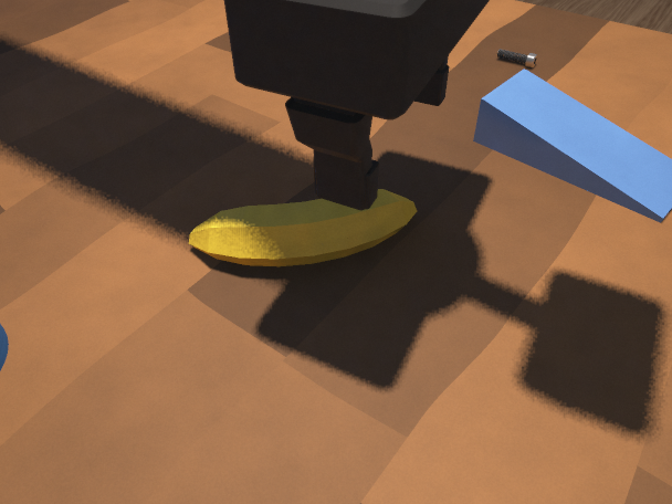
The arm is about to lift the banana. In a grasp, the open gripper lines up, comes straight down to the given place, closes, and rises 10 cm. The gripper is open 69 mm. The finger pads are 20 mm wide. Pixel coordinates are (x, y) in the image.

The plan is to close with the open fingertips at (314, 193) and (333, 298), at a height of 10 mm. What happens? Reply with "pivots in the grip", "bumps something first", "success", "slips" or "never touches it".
success
